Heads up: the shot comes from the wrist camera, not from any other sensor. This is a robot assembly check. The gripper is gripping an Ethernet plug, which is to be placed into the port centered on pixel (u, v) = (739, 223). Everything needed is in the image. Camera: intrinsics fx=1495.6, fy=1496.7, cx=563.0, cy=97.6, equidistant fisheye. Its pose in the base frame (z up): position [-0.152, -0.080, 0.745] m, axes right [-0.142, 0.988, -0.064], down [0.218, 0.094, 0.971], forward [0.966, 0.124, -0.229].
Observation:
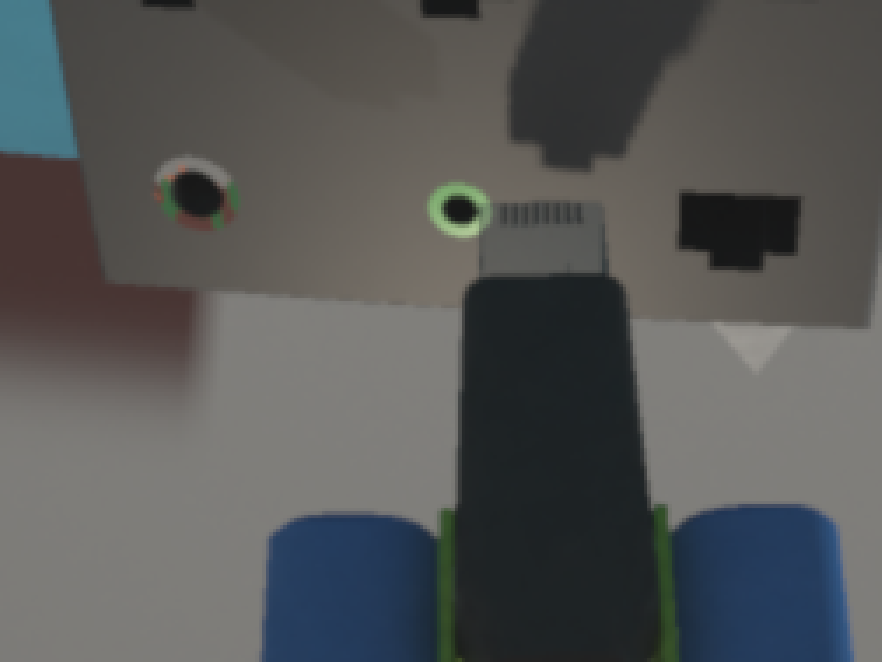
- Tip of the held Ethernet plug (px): (541, 229)
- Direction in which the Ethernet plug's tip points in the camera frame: [-0.03, -0.50, 0.87]
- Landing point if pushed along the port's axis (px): (550, 184)
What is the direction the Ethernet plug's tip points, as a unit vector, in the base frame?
[0.73, 0.03, -0.68]
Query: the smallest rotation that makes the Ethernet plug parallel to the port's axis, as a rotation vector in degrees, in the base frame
[5, 1, 6]
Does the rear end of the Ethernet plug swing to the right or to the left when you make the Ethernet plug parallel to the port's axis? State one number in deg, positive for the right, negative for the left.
-8
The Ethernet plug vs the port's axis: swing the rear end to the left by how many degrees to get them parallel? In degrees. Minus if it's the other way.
8
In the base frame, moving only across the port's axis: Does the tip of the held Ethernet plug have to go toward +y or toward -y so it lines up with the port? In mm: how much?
+y, 19.3 mm
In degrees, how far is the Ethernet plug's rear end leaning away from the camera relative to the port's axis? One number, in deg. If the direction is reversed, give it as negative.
-1
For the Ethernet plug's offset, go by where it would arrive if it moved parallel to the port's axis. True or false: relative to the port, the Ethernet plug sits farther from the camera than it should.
False
